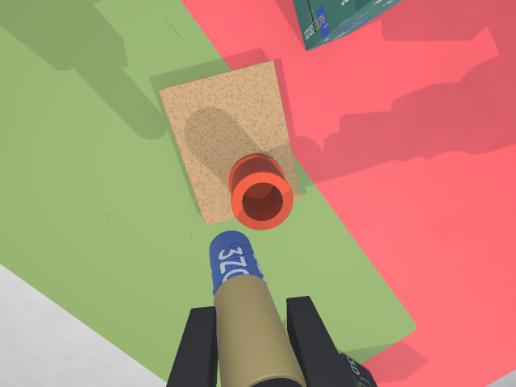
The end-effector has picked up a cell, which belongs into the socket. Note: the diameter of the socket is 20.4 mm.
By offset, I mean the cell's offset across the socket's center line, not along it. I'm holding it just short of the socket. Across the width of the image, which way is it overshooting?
To the left.
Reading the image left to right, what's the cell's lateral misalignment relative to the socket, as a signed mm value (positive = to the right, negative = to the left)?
-17.2 mm
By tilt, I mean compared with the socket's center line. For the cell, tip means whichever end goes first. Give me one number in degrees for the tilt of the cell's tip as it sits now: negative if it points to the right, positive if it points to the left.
+8°
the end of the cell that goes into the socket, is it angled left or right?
left
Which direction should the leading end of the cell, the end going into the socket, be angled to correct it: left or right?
right
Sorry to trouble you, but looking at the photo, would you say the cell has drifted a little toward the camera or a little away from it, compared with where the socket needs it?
away
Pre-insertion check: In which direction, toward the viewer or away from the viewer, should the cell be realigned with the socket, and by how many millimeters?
Toward the viewer, 13.3 mm
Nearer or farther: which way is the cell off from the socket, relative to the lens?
Farther
